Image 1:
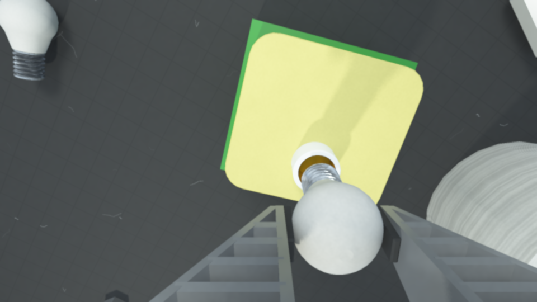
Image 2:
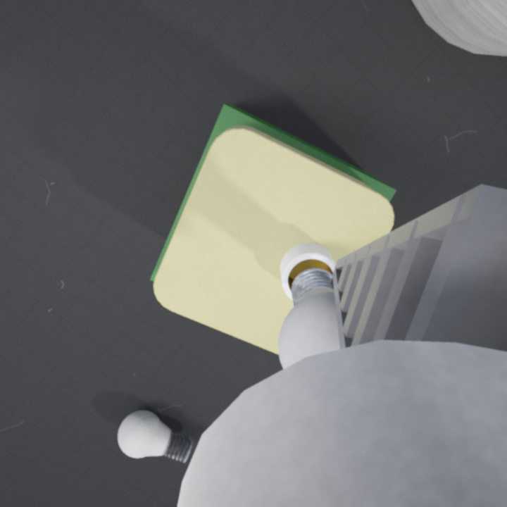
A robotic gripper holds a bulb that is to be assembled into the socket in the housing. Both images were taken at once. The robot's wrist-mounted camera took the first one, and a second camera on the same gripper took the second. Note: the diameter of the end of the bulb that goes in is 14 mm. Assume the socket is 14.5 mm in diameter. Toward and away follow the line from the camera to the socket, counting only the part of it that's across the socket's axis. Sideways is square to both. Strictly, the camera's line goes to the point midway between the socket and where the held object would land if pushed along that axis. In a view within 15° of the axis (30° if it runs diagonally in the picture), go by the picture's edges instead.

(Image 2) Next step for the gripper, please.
It's lined up and straight, so push it straight in.
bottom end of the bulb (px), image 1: (320, 180)
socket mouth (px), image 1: (316, 172)
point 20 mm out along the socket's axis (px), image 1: (325, 198)
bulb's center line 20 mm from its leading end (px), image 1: (329, 208)
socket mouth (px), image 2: (310, 280)
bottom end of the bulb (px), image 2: (314, 288)
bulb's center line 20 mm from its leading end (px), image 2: (325, 324)
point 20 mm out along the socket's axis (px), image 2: (321, 312)
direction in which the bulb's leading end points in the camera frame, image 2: [0.00, -0.34, 0.94]
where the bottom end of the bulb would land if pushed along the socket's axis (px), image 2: (311, 279)
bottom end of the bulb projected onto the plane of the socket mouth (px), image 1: (317, 172)
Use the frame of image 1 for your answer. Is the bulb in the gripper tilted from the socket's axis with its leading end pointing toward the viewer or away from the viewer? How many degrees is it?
0 degrees
